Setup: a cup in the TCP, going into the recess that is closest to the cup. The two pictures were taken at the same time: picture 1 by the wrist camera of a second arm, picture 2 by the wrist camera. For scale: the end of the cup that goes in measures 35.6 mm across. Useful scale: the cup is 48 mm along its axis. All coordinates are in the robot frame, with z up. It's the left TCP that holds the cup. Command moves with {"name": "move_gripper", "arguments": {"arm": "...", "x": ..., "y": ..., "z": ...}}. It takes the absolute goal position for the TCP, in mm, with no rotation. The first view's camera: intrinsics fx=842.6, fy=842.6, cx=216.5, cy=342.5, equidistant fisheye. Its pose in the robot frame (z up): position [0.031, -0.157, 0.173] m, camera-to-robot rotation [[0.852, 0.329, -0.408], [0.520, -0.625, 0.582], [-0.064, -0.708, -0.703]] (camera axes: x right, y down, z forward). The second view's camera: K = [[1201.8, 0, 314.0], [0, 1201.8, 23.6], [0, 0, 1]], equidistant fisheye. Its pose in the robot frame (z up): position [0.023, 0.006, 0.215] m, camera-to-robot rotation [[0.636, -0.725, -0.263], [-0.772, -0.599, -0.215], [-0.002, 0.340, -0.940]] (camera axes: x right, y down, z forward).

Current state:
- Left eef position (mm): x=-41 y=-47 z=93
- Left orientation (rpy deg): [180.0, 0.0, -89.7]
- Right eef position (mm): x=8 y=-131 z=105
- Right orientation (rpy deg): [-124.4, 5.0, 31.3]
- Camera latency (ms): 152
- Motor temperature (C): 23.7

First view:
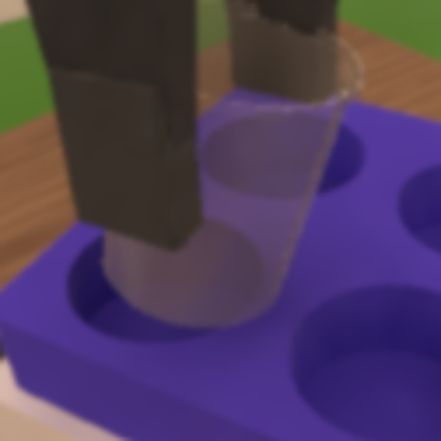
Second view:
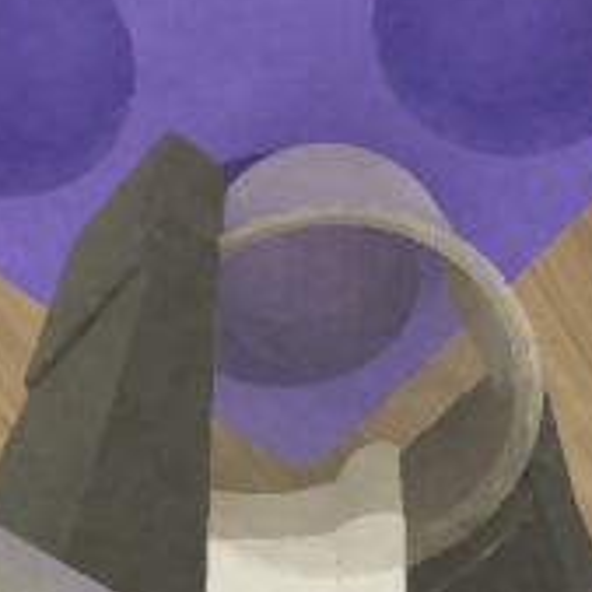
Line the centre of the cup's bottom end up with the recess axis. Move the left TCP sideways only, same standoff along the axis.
{"name": "move_gripper", "arguments": {"arm": "left", "x": -50, "y": -46, "z": 93}}
